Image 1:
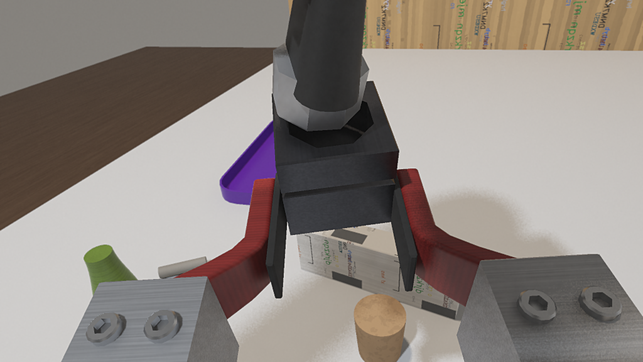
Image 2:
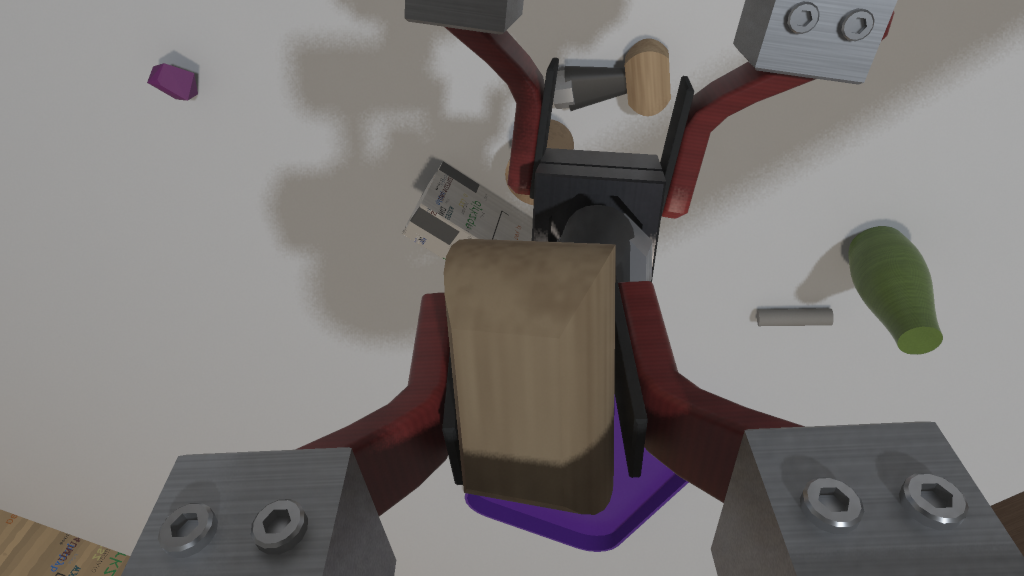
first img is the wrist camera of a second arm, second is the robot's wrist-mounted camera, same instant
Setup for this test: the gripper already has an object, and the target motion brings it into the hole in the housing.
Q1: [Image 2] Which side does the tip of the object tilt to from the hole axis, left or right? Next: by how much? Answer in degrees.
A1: right, 10 deg

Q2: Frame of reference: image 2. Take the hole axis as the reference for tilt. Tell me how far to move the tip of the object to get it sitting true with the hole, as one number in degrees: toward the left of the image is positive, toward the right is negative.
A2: 10°

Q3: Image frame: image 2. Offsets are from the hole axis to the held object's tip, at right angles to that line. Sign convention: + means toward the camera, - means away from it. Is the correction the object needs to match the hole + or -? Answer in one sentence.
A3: The correction is +.

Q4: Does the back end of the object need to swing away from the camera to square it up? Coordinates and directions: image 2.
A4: Yes

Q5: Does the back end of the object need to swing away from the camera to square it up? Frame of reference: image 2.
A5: Yes

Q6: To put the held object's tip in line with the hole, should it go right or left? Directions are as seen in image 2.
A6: left

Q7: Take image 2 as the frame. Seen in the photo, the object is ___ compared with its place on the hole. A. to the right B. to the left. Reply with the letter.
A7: A
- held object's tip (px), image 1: (315, 103)
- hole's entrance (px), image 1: (329, 117)
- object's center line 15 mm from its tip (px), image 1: (324, 32)
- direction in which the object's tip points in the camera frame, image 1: [-0.11, 0.65, 0.76]
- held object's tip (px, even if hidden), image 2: (605, 256)
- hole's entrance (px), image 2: (593, 239)
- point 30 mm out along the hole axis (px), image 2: (588, 312)
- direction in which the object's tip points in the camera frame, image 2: [0.32, -0.35, 0.88]
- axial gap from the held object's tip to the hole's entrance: 2.1 mm
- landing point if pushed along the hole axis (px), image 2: (606, 252)
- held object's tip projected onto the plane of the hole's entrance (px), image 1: (316, 112)
